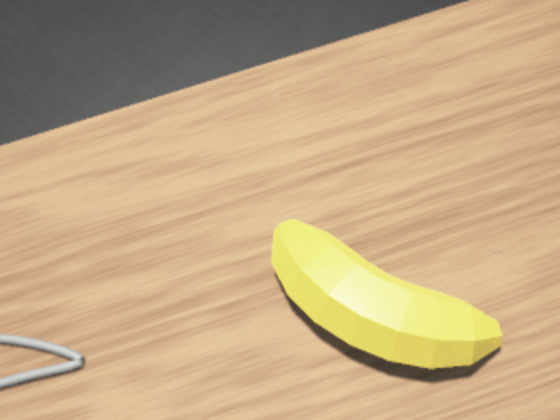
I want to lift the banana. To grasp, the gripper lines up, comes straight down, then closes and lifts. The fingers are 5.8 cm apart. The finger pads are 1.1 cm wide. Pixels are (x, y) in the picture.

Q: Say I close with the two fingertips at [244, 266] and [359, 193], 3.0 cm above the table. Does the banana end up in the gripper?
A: No
